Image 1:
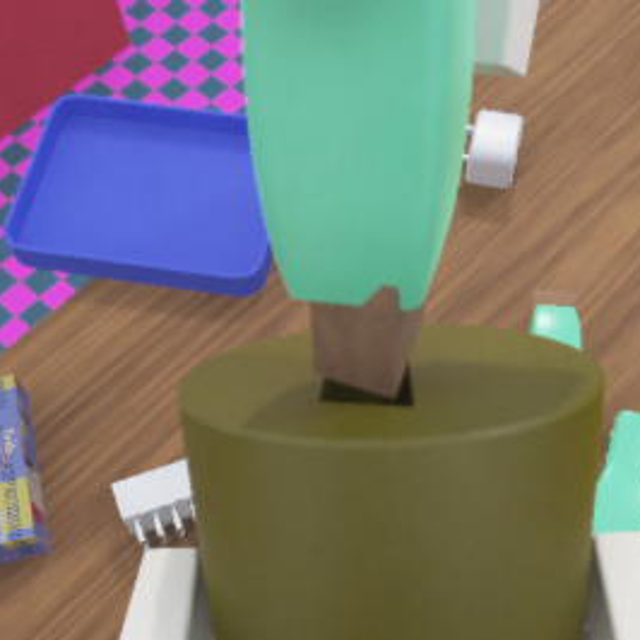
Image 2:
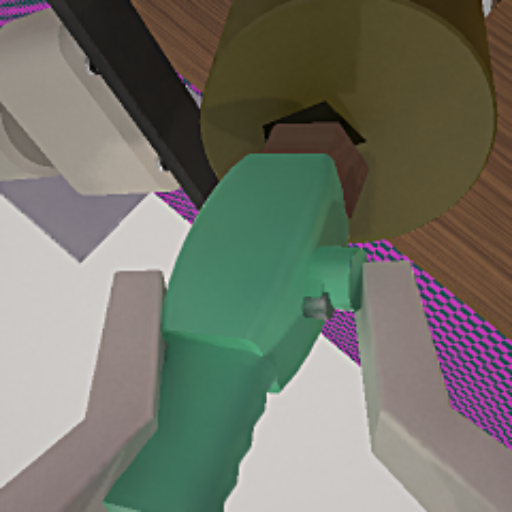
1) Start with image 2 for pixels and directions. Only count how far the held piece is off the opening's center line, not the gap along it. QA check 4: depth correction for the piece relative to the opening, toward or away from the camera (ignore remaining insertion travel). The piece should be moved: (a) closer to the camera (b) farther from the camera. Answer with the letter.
b
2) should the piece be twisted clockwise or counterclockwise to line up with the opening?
counterclockwise
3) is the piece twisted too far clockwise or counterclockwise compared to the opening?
clockwise
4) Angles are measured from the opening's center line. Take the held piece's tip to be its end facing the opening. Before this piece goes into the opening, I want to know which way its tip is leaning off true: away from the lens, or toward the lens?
Toward the lens
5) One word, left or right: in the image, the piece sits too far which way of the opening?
right
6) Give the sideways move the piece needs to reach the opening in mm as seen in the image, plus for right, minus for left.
-1.8 mm
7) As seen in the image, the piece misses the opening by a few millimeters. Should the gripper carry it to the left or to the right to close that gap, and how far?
To the left, 1.8 mm
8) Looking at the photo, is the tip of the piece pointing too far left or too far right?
It's pointing too far right.
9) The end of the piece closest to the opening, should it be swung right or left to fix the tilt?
It should be swung left.
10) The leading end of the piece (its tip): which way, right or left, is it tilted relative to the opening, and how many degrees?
Right, 11°
